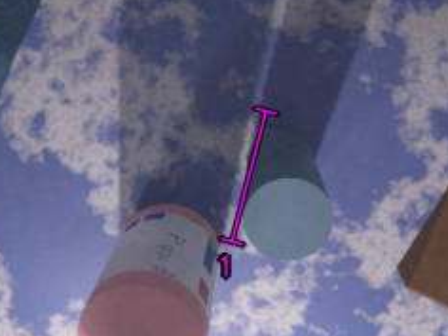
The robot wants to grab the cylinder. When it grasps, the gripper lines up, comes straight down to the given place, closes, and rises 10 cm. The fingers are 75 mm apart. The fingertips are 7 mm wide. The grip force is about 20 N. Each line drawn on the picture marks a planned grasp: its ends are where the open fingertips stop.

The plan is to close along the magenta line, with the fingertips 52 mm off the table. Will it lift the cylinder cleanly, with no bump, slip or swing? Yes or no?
No
